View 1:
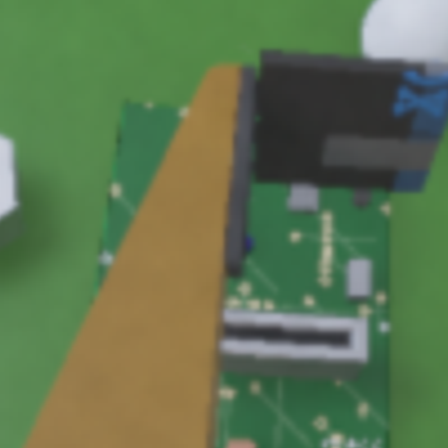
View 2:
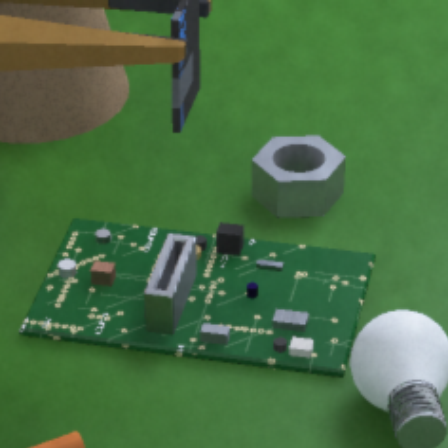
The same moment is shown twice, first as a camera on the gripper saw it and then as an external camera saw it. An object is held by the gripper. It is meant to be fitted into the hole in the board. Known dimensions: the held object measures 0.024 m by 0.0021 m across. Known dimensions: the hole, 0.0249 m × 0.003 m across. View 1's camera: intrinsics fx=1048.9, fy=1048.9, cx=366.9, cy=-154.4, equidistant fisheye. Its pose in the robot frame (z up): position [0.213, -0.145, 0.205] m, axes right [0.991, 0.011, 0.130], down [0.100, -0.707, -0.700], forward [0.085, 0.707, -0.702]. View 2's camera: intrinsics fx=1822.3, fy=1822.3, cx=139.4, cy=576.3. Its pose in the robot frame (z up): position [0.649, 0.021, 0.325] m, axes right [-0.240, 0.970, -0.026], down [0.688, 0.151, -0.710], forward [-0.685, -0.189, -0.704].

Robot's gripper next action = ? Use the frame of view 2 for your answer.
Move the object 5.0 mm left and 5.3 mm to the far side. Then push it straight in.
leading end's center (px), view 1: (338, 182)
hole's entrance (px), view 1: (284, 334)
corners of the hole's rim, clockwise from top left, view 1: (216, 321), (352, 331), (352, 346), (215, 336)
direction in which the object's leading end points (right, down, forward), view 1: [-0.11, 0.70, 0.71]
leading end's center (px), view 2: (186, 110)
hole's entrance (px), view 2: (170, 263)
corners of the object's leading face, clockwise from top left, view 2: (192, 88), (199, 89), (180, 133), (172, 133)
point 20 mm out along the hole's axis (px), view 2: (169, 204)
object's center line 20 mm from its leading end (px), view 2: (185, 41)
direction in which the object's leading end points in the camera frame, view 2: [0.02, 0.72, 0.69]
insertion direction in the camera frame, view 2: [0.03, 0.71, 0.70]
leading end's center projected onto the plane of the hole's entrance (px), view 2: (187, 273)
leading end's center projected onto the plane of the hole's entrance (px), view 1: (307, 305)
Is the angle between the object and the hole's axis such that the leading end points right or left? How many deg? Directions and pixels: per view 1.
1.0° right
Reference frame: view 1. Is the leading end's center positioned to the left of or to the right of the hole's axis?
right
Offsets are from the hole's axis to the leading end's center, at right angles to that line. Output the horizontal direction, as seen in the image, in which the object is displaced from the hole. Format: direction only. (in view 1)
right
